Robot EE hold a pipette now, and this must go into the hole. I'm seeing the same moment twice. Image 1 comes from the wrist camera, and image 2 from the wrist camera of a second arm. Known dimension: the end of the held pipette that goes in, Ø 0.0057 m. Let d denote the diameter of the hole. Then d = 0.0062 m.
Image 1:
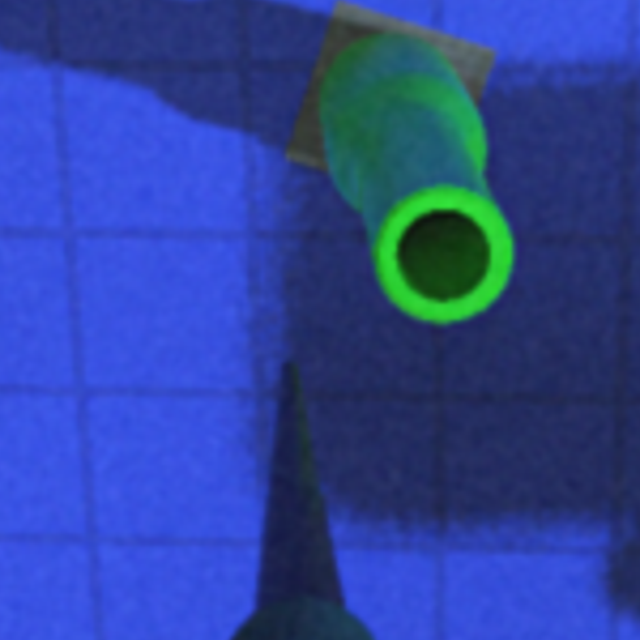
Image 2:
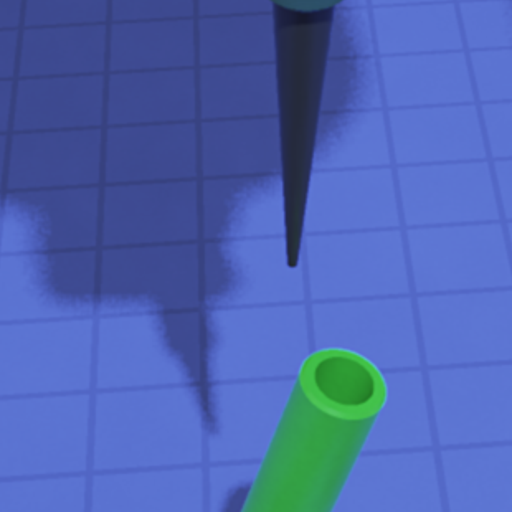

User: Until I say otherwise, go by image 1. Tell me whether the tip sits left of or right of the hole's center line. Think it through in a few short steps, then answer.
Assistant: Tip at (289, 369), hole at (443, 255)
Gap along the axis ≈ 4.9 mm
Pushed straight in, it lands at (287, 352)
Its miss has a component of 154.6 px left
Scale that way ≈ 15.33 px/mm
Offset = 154.6 / 15.33 = 10.1 mm
Answer: Left

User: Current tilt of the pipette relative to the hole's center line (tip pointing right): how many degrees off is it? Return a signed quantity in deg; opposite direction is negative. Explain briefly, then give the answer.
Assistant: Tip at (289, 369)
30 mm back along its center line: (299, 613)
If it were straight, that would be at (296, 496)
The difference has a component of 3.5 px right
At about 18.46 px/mm, that's 3.5 / 18.46 = 0.2 mm
Its tail end leans asin(0.2 / 30) = 0° that way
Answer: 0

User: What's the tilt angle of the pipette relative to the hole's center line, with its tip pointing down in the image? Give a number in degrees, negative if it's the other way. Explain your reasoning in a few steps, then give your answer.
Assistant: Tip at (289, 369)
30 mm back along its center line: (299, 613)
If it were straight, that would be at (296, 496)
The difference has a component of 121.5 px down in the image
At about 17.72 px/mm, that's 121.5 / 17.72 = 6.9 mm
Its tail end leans asin(6.9 / 30) = 13° that way, so its tip points up in the image
Answer: -13

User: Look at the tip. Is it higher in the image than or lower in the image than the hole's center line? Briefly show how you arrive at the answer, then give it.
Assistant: Tip at (289, 369), hole at (443, 255)
Gap along the axis ≈ 4.9 mm
Pushed straight in, it lands at (287, 352)
Its miss has a component of 97.1 px down in the image
Scale that way ≈ 15.0 px/mm
Offset = 97.1 / 15.0 = 6.5 mm
Answer: Lower
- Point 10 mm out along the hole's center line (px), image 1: (454, 286)
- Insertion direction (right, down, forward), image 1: [0.00, -0.22, 0.98]
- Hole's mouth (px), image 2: (344, 381)
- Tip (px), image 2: (292, 263)
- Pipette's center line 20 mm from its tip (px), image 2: (298, 114)
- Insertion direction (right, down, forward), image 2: [-0.28, 0.64, 0.71]
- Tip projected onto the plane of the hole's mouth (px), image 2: (280, 295)

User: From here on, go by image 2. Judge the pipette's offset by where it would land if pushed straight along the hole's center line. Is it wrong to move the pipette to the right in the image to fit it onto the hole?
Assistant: No
